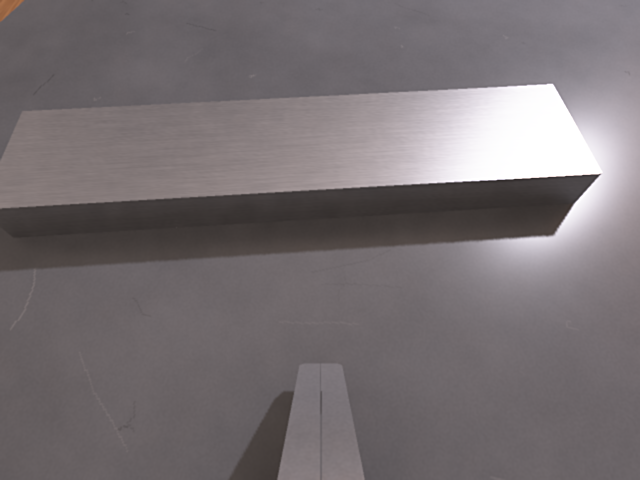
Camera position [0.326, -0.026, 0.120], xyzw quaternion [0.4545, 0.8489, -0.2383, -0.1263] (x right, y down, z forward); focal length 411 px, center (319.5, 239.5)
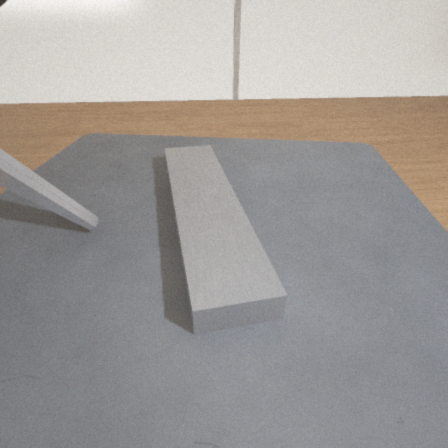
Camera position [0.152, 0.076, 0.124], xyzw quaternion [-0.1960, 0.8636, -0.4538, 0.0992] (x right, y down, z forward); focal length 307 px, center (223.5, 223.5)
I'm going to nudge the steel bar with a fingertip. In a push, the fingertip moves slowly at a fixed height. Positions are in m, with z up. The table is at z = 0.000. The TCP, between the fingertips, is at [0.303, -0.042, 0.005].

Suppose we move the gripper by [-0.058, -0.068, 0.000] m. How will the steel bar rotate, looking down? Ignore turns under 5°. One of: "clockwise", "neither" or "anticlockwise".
clockwise
